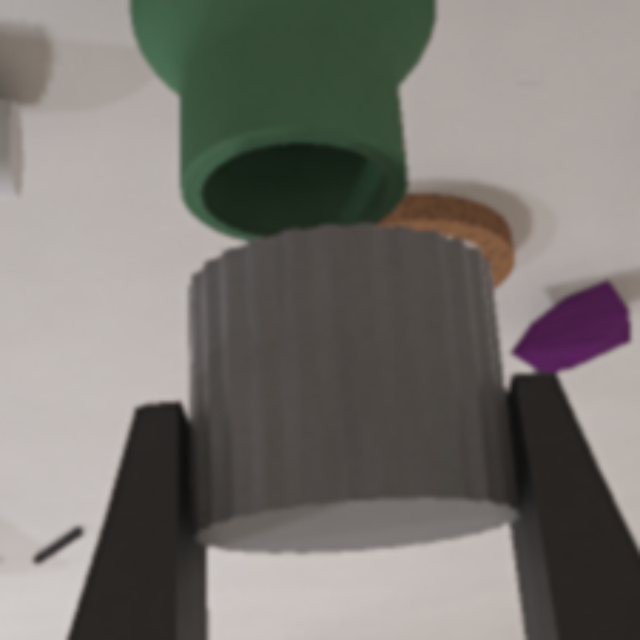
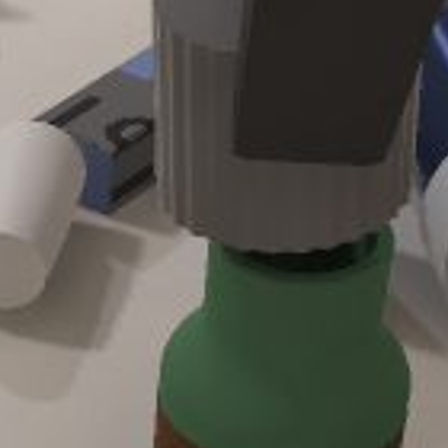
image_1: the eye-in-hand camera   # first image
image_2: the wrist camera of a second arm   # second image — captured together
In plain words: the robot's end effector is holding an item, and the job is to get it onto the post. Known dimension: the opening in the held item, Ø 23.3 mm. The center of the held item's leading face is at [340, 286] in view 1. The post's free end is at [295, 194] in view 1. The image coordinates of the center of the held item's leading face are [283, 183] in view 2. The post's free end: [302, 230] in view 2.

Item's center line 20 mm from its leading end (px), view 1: [354, 493]
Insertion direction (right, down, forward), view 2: [0.01, 0.72, 0.69]
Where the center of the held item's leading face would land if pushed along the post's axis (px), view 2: [276, 247]
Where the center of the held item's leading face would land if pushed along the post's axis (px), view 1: [334, 209]

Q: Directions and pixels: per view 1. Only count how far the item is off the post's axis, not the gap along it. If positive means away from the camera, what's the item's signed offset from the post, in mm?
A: +3 mm

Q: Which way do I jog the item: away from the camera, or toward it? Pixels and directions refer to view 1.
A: toward

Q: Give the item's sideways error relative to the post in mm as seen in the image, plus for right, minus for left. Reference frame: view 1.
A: +4 mm

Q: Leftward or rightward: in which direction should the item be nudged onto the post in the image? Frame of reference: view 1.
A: Leftward

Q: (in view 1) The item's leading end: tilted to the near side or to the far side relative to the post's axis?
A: Near side

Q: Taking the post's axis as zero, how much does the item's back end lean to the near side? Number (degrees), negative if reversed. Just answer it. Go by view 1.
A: -4.4

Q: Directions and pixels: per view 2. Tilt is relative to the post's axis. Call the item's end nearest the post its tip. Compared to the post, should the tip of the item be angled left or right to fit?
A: Left.

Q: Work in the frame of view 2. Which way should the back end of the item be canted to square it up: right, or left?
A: It should be canted right.
